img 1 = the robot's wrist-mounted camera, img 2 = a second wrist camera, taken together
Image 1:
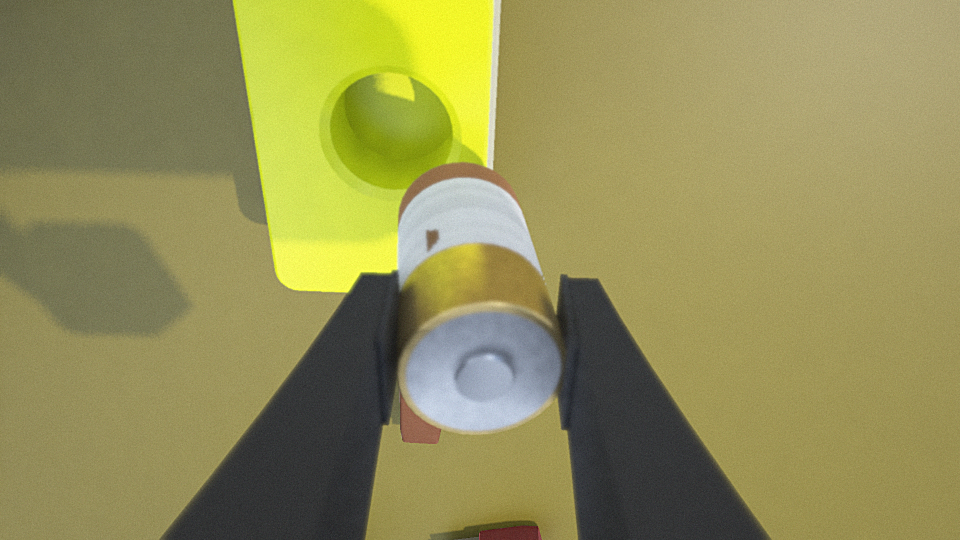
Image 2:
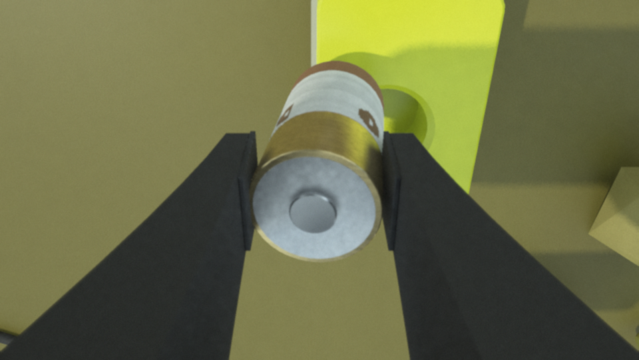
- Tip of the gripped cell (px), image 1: (459, 218)
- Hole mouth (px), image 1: (390, 137)
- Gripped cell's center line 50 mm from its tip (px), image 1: (484, 374)
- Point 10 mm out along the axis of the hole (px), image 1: (384, 155)
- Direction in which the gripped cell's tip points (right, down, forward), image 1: [-0.10, -0.54, 0.84]
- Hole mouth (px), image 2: (384, 132)
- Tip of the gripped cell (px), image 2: (336, 106)
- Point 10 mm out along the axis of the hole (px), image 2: (388, 147)
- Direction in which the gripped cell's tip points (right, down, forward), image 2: [0.11, -0.52, 0.85]
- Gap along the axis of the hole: 1.10 cm
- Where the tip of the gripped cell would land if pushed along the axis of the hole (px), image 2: (335, 91)
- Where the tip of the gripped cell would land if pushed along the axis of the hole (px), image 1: (461, 195)
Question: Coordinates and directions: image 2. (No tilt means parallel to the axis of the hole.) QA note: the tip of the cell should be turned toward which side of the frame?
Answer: Left
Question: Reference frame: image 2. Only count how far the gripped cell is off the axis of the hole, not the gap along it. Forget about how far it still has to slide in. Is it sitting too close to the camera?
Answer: Yes
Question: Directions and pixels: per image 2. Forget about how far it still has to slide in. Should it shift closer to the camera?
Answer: No
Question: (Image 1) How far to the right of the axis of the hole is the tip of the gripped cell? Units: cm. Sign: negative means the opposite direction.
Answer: 1.77
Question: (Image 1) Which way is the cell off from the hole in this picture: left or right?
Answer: right
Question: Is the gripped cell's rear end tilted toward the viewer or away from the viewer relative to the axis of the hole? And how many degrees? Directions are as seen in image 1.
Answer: Toward, 1.6°
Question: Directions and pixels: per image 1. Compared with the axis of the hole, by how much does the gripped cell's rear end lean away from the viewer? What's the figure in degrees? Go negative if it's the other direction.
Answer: -1.6
